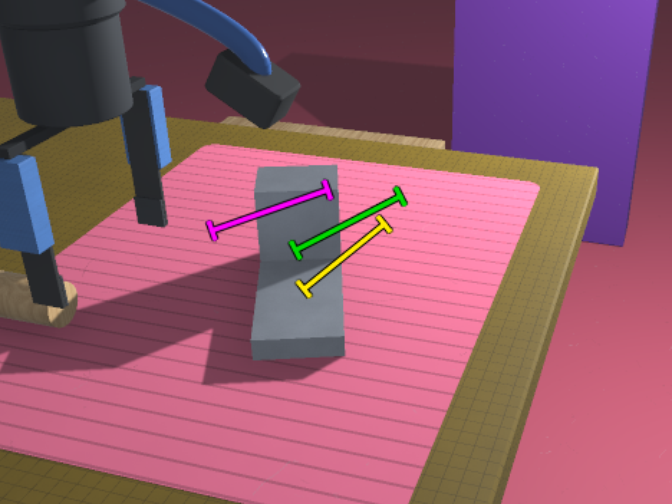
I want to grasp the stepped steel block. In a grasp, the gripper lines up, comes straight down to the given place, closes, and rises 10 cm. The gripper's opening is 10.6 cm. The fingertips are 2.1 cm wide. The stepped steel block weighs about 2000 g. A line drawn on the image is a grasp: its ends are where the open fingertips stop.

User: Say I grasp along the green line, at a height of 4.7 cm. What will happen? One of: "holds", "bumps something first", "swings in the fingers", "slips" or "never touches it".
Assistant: never touches it
